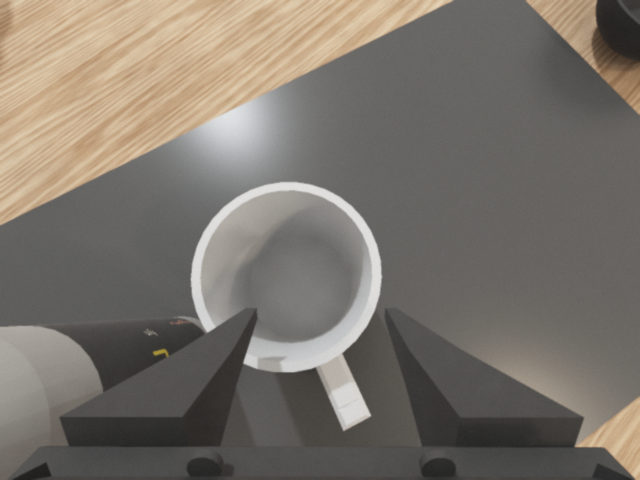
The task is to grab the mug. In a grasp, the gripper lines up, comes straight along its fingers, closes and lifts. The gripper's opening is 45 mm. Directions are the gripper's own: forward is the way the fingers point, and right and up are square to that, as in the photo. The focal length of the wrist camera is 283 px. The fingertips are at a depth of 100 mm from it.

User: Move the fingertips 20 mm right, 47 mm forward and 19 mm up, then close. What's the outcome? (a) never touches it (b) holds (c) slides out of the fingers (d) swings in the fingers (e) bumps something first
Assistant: b

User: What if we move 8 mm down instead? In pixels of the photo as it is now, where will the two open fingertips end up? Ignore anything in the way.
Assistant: (258, 333) and (383, 333)

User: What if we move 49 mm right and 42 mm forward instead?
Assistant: (373, 267) and (464, 267)
